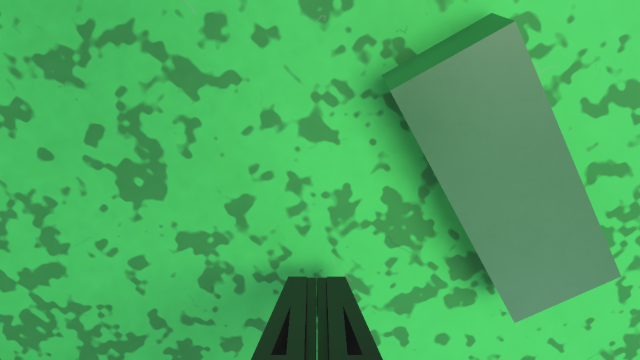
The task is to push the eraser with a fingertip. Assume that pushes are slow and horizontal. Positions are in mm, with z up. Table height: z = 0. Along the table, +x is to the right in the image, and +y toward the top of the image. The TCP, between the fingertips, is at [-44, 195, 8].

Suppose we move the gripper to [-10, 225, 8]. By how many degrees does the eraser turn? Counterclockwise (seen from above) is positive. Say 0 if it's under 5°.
-27
